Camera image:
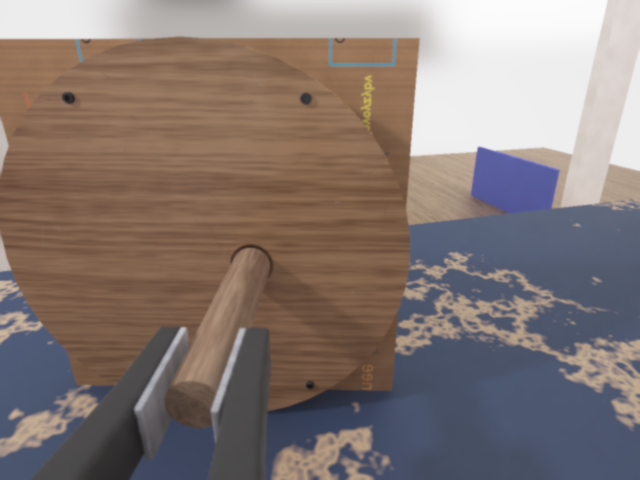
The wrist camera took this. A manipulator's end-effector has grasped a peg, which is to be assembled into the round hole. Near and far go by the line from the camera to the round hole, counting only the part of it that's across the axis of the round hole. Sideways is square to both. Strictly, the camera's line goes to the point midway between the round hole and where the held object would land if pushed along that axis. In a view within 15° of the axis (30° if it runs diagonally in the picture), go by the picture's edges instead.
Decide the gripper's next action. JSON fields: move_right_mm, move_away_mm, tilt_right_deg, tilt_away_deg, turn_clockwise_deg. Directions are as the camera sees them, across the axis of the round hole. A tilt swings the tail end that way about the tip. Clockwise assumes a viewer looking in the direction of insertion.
{"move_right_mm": 0.0, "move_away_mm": -0.1, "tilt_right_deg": 0, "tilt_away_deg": 0, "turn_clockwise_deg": 0}
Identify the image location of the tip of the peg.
(251, 264)
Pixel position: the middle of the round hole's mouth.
(252, 264)
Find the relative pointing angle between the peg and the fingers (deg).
0°
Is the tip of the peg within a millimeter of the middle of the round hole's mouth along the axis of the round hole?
Yes
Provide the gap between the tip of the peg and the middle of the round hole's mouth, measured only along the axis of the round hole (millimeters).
0 mm
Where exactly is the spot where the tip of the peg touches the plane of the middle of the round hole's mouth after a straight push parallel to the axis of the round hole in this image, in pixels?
(252, 264)
